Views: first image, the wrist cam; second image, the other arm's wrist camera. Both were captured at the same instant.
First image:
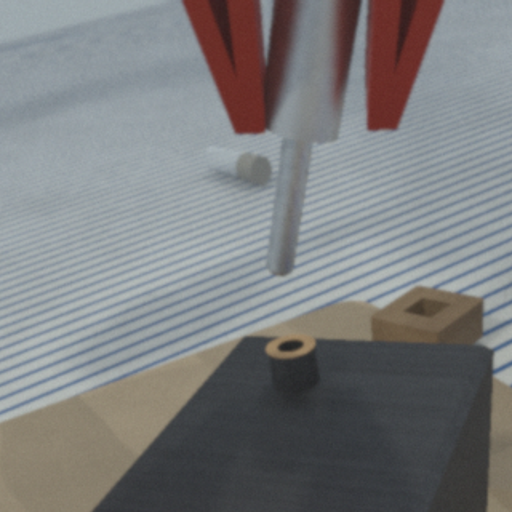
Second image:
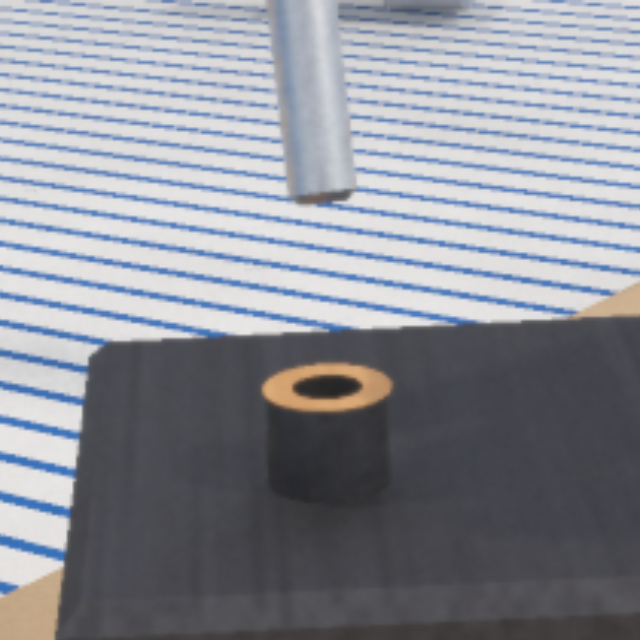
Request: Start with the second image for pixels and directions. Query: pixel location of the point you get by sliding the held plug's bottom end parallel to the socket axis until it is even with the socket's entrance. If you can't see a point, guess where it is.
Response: (328, 387)
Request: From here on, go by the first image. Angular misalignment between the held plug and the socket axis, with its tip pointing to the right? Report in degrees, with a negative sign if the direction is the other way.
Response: -17
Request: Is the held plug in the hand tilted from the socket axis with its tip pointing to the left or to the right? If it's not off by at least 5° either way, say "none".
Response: Left
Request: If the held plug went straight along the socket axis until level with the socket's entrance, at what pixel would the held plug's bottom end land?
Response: (290, 346)
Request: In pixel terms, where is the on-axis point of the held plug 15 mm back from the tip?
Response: (295, 155)
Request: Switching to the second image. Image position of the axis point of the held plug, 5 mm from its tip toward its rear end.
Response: (313, 114)
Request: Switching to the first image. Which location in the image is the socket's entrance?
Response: (290, 346)
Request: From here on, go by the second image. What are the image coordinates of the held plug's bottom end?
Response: (323, 203)
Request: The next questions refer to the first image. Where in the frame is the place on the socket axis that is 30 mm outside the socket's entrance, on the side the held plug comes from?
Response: (255, 120)
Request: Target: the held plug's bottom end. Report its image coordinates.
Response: (278, 272)
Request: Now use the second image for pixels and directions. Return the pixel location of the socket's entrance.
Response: (327, 387)
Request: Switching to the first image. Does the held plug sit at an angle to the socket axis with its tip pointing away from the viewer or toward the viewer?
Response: Away
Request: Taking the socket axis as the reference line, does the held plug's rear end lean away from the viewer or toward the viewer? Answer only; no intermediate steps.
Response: Toward
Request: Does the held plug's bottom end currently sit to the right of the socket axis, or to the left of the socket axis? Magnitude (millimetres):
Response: 0.0 mm
